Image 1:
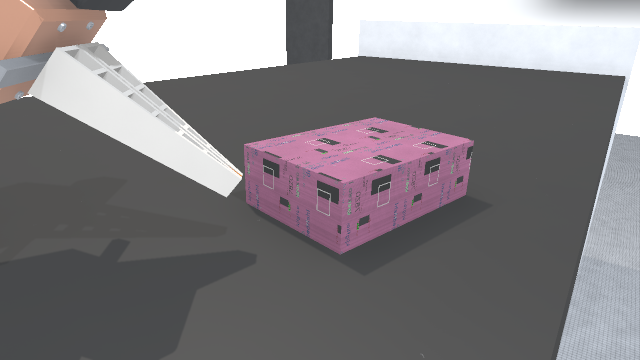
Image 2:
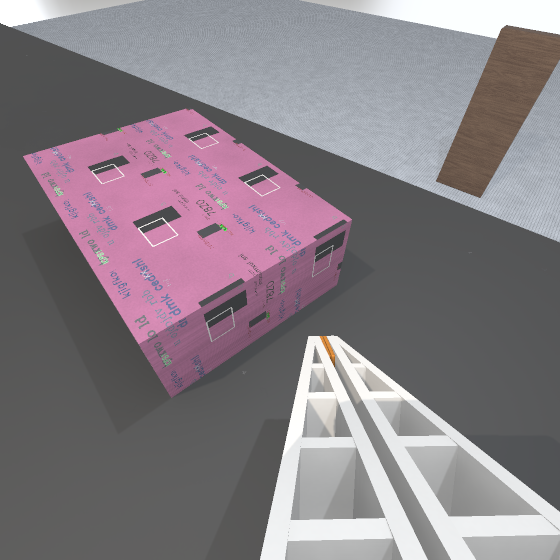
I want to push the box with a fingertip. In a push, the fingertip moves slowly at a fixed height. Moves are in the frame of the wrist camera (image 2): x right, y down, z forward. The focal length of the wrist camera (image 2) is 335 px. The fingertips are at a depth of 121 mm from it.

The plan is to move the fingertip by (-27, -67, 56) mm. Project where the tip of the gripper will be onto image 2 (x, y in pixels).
(257, 204)

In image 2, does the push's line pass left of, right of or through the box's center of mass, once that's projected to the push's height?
Right of it

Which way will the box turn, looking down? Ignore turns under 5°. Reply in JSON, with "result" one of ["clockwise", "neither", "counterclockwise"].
{"result": "counterclockwise"}

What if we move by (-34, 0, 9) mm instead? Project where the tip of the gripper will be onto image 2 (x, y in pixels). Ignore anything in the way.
(231, 350)

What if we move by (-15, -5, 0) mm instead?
(281, 341)
